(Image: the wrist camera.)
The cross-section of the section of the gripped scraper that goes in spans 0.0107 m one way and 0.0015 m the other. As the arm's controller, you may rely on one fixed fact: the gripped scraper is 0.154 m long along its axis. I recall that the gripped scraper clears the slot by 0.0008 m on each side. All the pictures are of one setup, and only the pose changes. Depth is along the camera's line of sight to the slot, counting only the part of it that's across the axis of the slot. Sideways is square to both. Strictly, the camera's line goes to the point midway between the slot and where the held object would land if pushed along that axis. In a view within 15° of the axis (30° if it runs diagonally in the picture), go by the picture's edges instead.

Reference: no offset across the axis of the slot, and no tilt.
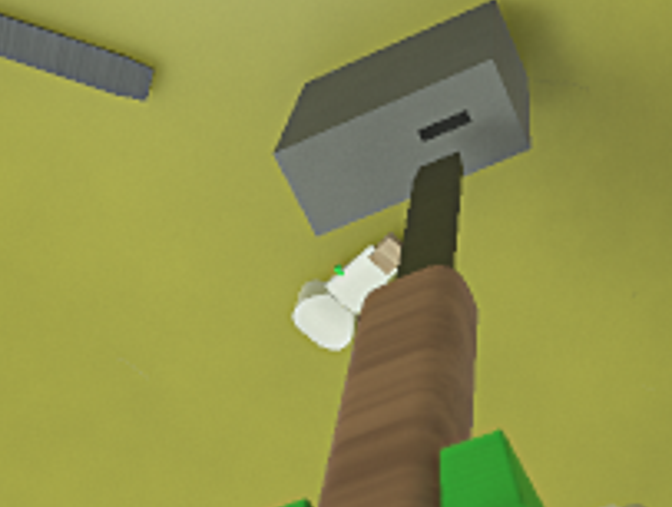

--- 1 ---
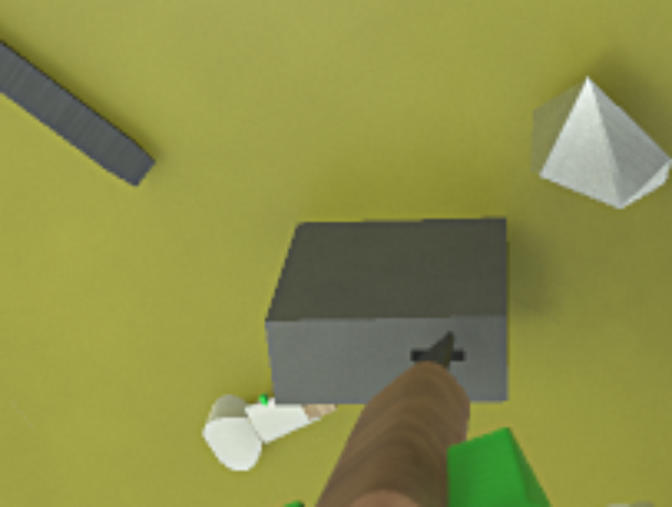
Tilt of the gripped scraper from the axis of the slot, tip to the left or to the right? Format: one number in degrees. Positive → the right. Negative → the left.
2
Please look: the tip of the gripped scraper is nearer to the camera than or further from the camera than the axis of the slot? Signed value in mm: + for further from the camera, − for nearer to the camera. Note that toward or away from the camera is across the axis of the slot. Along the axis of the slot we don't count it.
-6
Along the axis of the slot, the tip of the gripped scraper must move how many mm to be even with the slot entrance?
5 mm

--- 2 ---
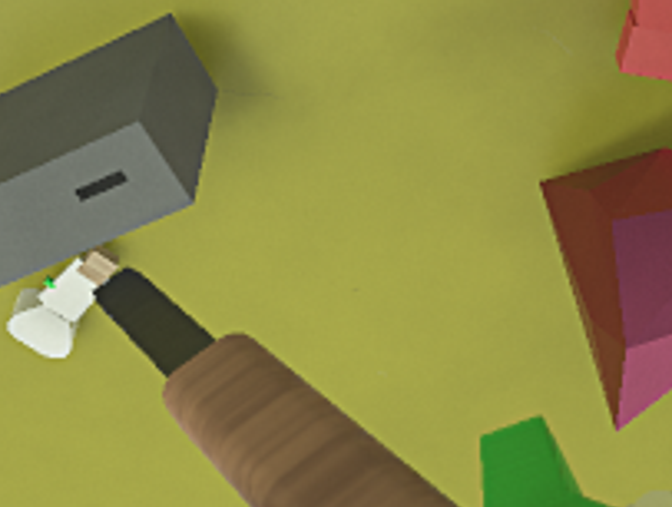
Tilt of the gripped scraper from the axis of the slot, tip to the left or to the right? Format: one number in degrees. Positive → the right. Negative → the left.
-17
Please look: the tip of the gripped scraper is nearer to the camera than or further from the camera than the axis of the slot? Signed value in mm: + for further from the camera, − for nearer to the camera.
7
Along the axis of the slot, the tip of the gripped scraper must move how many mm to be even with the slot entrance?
23 mm

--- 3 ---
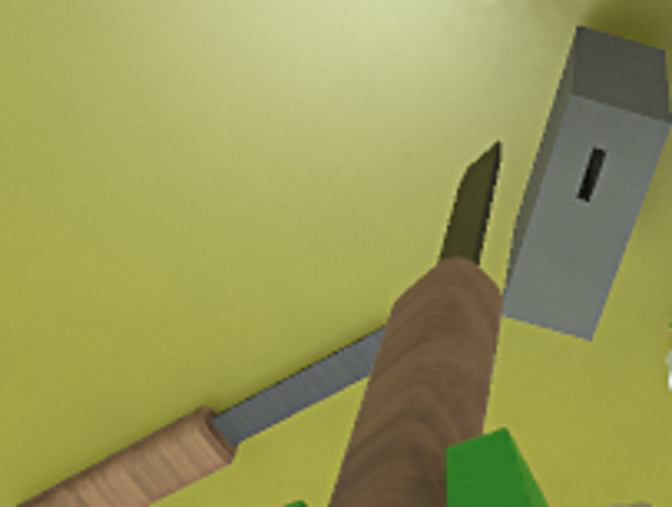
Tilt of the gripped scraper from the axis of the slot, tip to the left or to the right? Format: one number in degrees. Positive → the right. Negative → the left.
0
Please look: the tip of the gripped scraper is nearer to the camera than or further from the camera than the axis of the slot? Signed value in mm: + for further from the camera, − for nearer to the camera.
-5
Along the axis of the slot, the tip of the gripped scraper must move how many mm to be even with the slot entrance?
10 mm

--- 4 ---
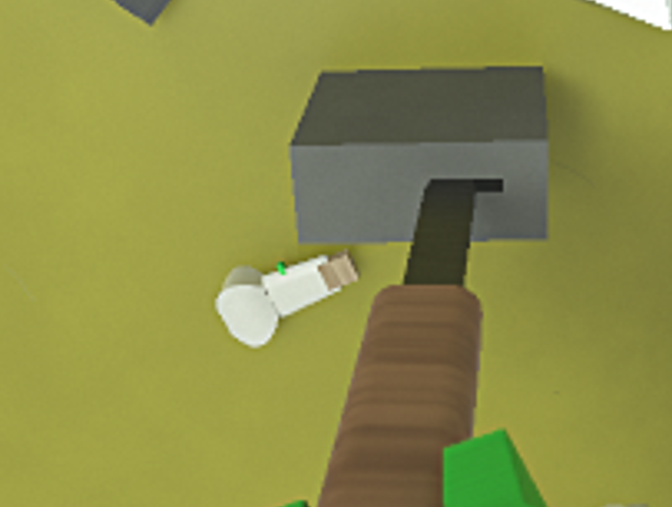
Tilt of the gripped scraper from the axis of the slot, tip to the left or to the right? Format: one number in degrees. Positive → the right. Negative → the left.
1
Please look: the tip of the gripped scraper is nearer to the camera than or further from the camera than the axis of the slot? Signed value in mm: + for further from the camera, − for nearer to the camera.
-1
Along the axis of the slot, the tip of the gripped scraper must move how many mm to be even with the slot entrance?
1 mm
